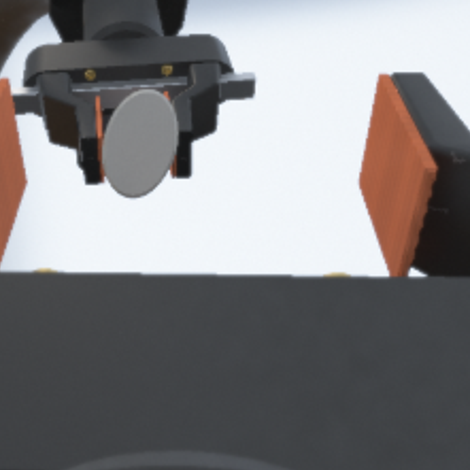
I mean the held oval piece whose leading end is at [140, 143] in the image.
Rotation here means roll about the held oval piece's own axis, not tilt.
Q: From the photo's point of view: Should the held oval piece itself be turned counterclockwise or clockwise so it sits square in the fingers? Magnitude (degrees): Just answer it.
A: 18 deg counterclockwise
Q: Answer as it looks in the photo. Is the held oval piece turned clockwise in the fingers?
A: Yes
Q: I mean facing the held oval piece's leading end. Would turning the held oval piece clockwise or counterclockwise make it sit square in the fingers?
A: Counterclockwise
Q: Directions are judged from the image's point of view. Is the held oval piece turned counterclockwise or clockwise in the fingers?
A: Clockwise
